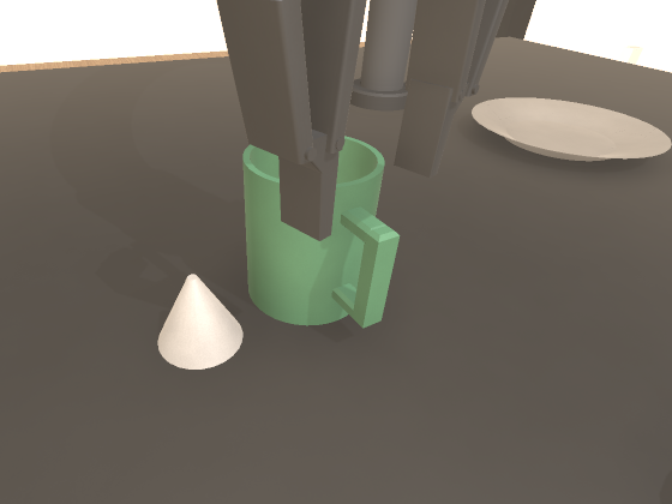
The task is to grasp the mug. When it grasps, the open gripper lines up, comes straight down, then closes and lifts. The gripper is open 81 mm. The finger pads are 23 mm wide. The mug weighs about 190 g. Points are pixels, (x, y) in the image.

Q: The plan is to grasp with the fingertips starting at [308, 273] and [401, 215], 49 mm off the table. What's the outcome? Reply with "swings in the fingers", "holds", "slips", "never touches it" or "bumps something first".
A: holds
